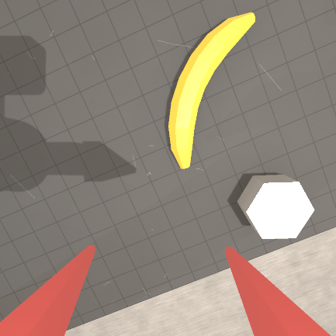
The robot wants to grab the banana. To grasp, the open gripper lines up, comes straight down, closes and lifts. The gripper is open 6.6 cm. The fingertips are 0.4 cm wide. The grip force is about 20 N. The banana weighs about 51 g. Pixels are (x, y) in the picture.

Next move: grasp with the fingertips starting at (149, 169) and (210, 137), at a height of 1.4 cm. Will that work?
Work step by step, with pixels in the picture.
Way in: clear.
The fingers overlap it by 0.4 cm from their tips.
They meet a corner or a slope.
That's too steep for friction to hold.
Answer: No.
